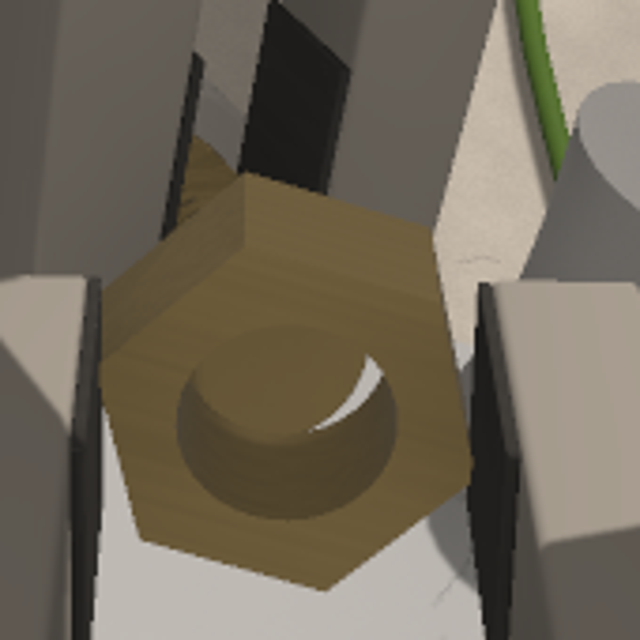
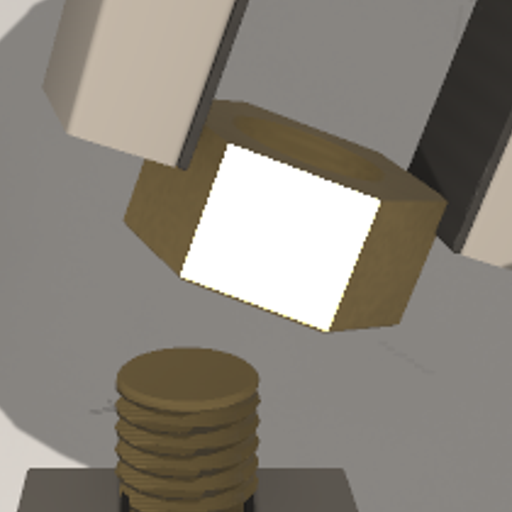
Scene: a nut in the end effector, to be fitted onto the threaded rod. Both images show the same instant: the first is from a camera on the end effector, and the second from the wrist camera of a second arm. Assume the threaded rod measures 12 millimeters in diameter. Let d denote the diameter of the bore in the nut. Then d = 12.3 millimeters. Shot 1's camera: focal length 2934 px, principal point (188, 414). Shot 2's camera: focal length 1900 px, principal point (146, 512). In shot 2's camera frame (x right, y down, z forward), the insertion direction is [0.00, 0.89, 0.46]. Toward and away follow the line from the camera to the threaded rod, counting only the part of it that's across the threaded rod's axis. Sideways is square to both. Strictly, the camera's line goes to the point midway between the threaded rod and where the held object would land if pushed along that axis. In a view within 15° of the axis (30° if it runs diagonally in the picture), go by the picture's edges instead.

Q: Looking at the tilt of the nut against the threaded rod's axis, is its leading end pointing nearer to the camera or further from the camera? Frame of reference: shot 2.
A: Nearer
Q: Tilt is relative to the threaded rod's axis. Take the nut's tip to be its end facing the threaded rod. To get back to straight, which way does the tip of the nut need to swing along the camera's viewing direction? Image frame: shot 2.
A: Away from the camera
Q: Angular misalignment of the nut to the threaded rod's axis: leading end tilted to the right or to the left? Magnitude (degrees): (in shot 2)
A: 19 degrees left
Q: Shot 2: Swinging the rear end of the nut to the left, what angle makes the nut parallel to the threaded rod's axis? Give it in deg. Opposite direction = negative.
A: 19
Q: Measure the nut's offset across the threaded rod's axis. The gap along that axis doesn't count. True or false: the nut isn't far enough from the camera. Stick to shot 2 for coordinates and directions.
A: True
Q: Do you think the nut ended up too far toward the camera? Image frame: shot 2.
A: Yes
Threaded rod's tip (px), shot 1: (285, 359)
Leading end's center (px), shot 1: (284, 341)
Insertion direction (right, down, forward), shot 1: [-0.33, -0.43, 0.84]
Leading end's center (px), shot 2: (259, 275)
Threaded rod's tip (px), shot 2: (187, 373)
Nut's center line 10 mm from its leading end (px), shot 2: (308, 150)
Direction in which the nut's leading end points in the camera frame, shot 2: [-0.33, 0.87, 0.37]
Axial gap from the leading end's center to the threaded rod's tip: 1.1 cm
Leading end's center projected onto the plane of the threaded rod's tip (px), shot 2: (256, 403)
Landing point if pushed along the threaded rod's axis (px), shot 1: (223, 272)
